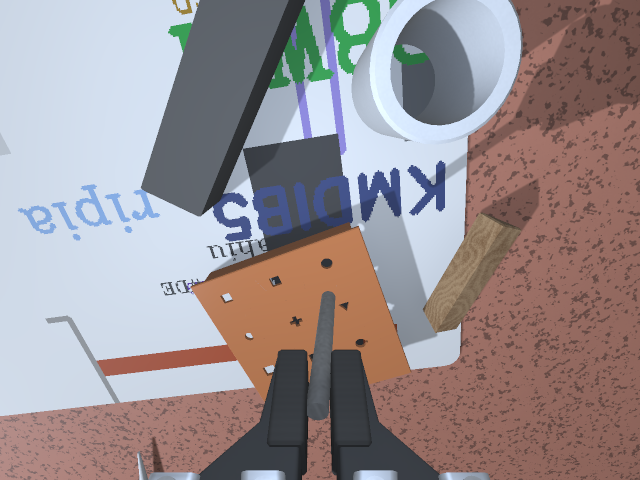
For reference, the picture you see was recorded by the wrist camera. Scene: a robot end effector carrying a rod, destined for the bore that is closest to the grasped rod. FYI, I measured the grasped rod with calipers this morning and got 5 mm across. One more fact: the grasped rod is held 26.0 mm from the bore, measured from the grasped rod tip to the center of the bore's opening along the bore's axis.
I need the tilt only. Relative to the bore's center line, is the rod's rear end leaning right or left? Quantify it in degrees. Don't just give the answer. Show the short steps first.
Tip at (328, 297)
30 mm back along its center line: (322, 360)
If it were straight, that would be at (331, 363)
The difference has a component of 9.5 px left
At about 3.82 px/mm, that's 9.5 / 3.82 = 2.5 mm
Its rear end leans asin(2.5 / 30) = 5° that way, so its tip points right
So: Left, 5°
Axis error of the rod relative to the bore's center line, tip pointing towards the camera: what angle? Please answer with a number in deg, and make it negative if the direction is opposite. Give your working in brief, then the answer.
If it were straight, the rod would be seen about 34° from end-on
It's seen about 33° from end-on
Its rear end leans 34 - 33 = 1° closer to the camera, so its tip points farther from the camera
So: -1
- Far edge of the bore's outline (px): (327, 268)
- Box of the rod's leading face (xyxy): [321, 291, 335, 303]
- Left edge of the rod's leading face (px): (321, 297)
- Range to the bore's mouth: 12.7 cm
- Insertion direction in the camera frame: [0.00, -0.37, 0.93]
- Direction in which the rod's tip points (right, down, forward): [0.08, -0.34, 0.94]
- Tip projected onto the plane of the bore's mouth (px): (326, 263)
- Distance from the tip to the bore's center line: 0.1 mm
